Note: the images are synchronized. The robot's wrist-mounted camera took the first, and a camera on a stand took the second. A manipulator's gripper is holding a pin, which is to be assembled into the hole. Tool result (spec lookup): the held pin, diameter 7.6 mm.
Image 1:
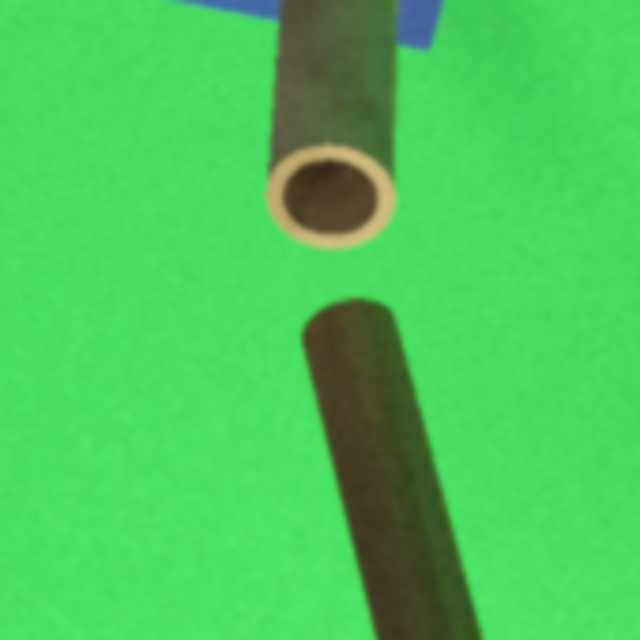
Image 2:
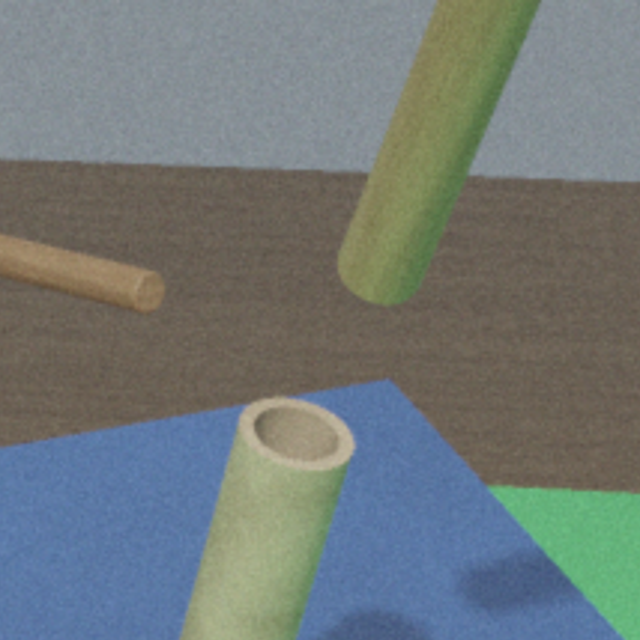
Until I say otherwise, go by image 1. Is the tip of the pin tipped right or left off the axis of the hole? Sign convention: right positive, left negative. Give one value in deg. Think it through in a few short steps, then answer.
Tip at (347, 324)
20 mm back along its center line: (404, 544)
If it were straight, that would be at (340, 515)
The difference has a component of 66.3 px right
At about 13.77 px/mm, that's 66.3 / 13.77 = 4.8 mm
Its back end leans asin(4.8 / 20) = 14° that way, so its tip points left
Answer: -14

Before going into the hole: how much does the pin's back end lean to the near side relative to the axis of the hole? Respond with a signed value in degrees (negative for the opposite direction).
-11

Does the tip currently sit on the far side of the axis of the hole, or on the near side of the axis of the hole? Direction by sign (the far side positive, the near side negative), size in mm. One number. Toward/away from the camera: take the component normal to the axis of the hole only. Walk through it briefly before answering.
Image 1: tip at (347, 324), hole at (330, 198)
Image 2: tip at (378, 273), hole at (296, 433)
Let g be the gap along the axis, d the offset away from image 1's camera, and s the offset to the right in image 1
s ≈ 1.7 mm
In image 1 it looks 9.4 mm out along the axis: 0.63 g + 0.77 d - 0.01 s = 9.4
In image 2 it looks 15.3 mm out along the axis: 0.82 g - 0.44 d - 0.36 s = 15.3
Solving: g = 18.0 mm, d = -2.5 mm
Answer: -2.5

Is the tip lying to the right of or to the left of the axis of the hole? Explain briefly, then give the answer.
Tip at (347, 324), hole at (330, 198)
Gap along the axis ≈ 18.0 mm
Pushed straight in, it lands at (352, 174)
Its miss has a component of 20.7 px right
Scale that way ≈ 12.13 px/mm
Offset = 20.7 / 12.13 = 1.7 mm
Answer: right
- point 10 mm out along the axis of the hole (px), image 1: (327, 279)
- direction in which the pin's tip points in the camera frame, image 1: [-0.23, -0.88, 0.41]
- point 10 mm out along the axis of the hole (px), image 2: (322, 343)
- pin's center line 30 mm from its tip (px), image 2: (473, 39)
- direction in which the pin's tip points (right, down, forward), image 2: [-0.22, 0.46, 0.86]
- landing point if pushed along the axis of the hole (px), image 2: (329, 437)

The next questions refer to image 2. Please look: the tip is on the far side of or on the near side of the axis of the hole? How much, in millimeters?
far side, 0.9 mm
